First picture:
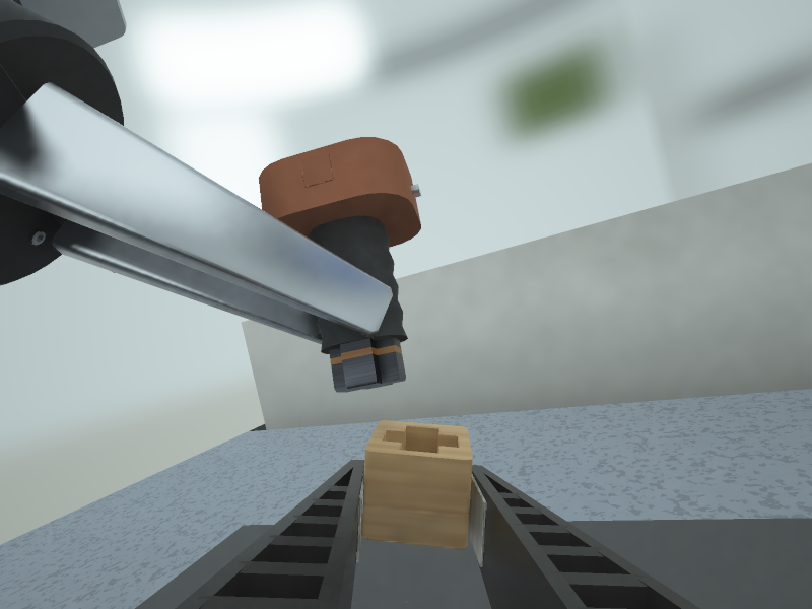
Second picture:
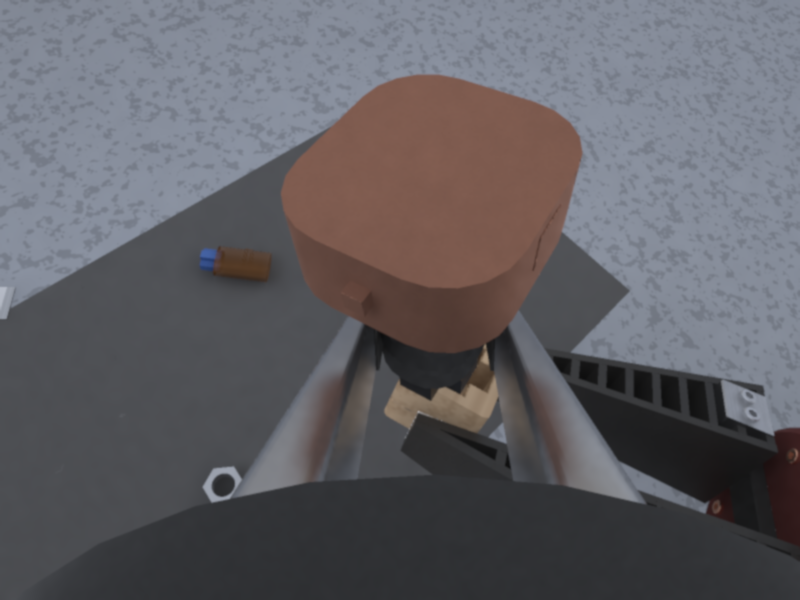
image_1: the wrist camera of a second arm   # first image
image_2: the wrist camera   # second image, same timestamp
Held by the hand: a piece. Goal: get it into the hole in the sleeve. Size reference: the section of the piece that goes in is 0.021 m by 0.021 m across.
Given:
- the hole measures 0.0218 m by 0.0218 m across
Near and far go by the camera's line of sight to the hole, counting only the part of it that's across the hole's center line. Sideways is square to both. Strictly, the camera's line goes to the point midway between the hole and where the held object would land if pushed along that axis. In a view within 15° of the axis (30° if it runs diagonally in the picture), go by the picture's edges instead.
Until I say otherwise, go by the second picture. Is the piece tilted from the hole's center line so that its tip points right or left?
right
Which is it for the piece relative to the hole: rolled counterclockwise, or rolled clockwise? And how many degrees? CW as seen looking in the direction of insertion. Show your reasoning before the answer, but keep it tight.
Across its tip, its midline runs from (403, 349) to (467, 380)
Matched to the hole, that would run from (402, 352) to (468, 378)
So it's rolled about 6° clockwise
Answer: 6 deg clockwise
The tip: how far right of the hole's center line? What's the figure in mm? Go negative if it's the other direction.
-6.4
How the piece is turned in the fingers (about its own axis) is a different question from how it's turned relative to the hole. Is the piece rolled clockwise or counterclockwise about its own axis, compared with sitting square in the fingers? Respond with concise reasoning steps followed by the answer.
Across its tip, its midline runs from (403, 349) to (467, 380)
Square in the fingers, that would run from (398, 364) to (471, 364)
So it's rolled about 30° clockwise
Answer: clockwise
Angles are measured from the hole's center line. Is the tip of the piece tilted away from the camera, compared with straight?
Yes
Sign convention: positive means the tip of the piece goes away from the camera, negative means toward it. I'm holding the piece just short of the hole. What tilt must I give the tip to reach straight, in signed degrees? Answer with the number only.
-15
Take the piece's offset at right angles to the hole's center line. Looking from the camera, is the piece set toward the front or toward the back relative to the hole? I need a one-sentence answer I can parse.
It is set toward the front.
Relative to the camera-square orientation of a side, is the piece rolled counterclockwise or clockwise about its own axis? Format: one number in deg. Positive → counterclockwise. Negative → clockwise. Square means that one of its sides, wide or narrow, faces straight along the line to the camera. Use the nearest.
-29
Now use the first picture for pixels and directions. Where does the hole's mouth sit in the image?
(420, 437)
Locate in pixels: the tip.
(371, 386)
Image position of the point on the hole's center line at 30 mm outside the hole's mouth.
(426, 336)
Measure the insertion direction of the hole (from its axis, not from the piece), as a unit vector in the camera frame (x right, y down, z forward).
[-0.06, 1.00, 0.02]
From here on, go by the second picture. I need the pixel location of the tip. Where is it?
(434, 364)
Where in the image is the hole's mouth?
(461, 363)
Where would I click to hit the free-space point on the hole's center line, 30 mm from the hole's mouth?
(498, 299)
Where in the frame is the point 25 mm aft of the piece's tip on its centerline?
(434, 313)
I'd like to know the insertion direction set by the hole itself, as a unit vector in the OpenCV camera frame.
[-0.28, 0.67, 0.69]
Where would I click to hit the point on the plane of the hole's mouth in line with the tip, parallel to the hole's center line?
(421, 389)
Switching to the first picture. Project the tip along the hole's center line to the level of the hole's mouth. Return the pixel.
(369, 425)
